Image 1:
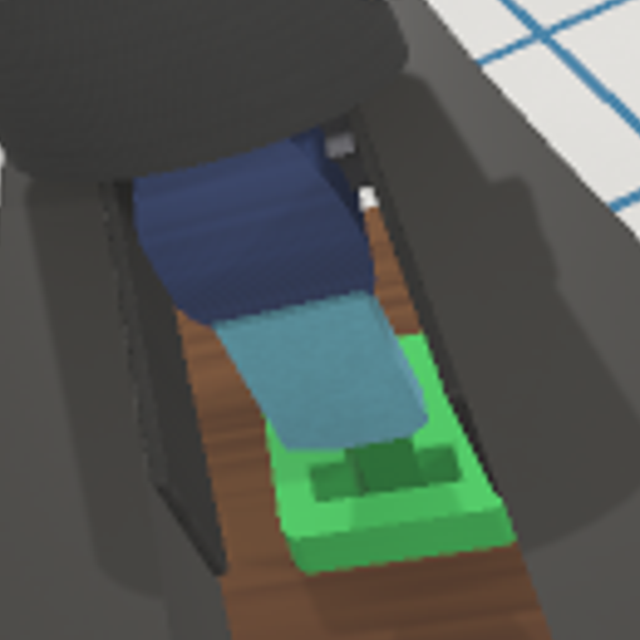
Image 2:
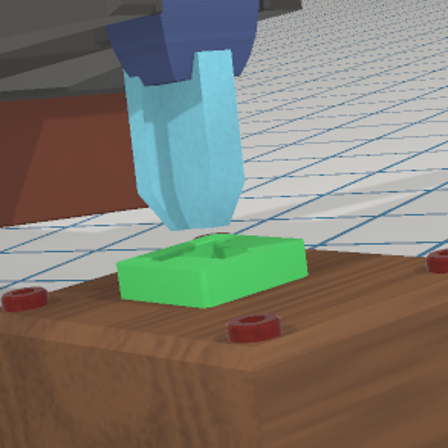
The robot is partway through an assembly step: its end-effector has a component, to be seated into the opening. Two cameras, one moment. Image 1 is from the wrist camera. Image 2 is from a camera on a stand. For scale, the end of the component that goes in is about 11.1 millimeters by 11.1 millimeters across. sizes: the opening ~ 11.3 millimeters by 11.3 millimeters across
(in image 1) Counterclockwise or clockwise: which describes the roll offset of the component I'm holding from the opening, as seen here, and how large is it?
Clockwise, 3°.
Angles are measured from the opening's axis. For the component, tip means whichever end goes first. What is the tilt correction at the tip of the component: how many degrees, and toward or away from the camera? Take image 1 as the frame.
4° toward the camera
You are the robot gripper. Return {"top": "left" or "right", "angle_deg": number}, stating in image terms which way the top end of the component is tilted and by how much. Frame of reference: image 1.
{"top": "left", "angle_deg": 6}
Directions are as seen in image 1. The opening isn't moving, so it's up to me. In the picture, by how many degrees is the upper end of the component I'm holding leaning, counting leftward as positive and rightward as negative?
6°
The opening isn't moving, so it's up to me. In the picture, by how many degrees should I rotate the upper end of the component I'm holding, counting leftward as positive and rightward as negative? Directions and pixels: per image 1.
-6°
